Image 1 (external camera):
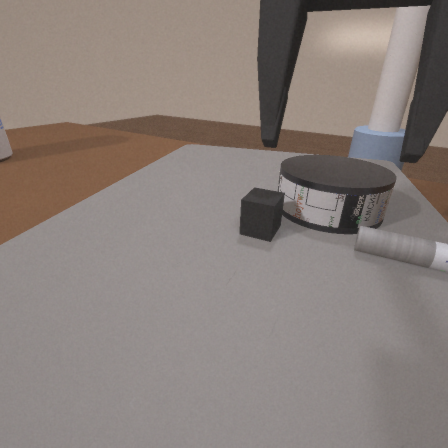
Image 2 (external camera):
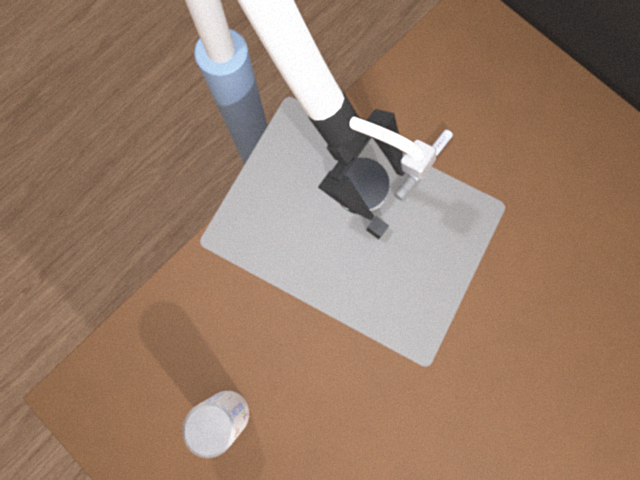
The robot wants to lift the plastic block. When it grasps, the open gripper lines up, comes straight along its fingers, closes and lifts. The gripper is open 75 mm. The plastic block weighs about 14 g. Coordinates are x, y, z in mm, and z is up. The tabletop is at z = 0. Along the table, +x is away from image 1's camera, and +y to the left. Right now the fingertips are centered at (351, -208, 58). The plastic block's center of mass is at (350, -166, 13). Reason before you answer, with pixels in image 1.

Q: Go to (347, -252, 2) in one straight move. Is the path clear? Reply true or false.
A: Path of the gripper's tip: (334, 150) to (381, 232)
Height above the table: 58 mm to 2 mm
After 25 mm, a finger hits the can at (292, 175).
Answer: false
